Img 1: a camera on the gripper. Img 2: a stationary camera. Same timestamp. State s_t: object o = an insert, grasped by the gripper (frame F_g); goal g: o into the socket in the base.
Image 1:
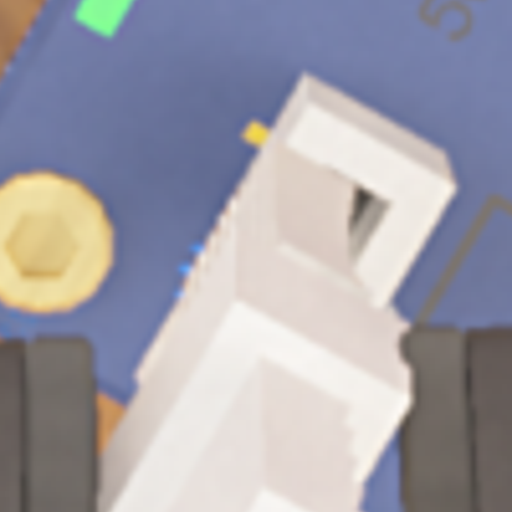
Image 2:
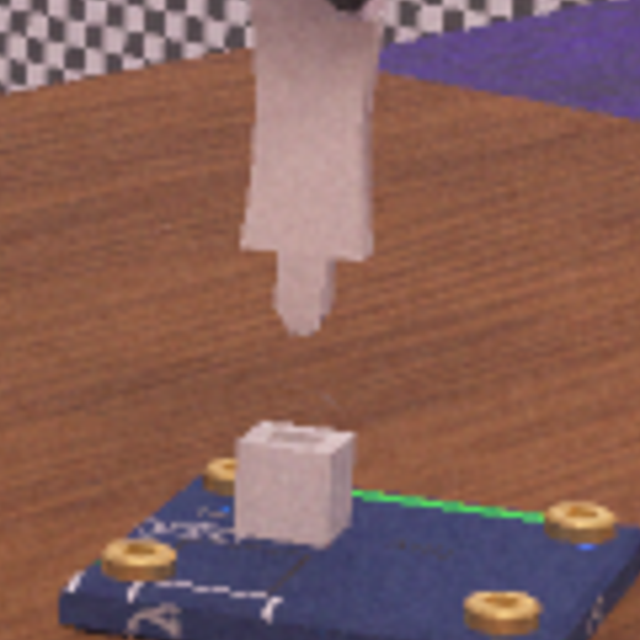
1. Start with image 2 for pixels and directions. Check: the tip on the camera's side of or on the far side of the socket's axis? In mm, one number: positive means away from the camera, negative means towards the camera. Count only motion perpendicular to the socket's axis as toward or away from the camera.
4

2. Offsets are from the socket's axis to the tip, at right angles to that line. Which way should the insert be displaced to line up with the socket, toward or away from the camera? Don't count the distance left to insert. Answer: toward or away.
toward
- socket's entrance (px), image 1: (333, 228)
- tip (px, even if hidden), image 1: (245, 242)
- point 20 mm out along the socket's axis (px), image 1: (346, 320)
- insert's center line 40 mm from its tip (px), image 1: (249, 470)
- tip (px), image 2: (302, 333)
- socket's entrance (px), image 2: (296, 437)
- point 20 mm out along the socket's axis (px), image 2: (307, 226)
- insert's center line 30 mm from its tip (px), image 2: (318, 13)
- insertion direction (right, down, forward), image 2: [-0.02, 0.96, 0.29]
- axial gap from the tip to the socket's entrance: 9 mm
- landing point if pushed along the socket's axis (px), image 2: (297, 425)
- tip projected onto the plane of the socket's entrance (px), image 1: (244, 205)

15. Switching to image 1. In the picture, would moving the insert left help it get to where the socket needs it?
No
